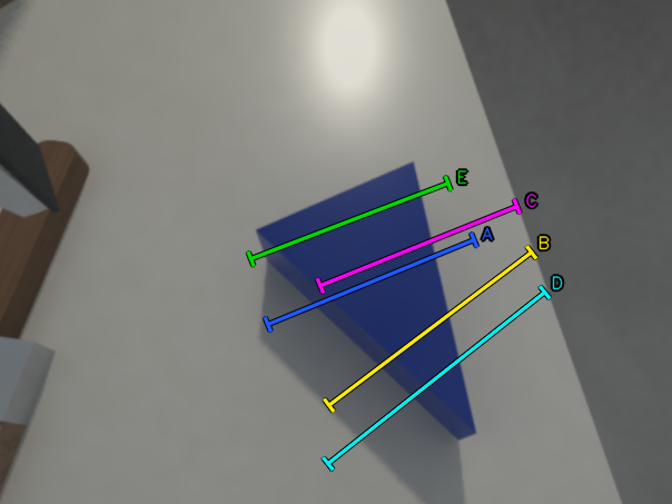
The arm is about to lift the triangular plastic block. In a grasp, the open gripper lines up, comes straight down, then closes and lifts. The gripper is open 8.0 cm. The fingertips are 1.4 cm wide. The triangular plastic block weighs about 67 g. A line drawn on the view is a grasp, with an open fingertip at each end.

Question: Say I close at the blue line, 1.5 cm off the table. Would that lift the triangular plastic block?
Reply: Yes
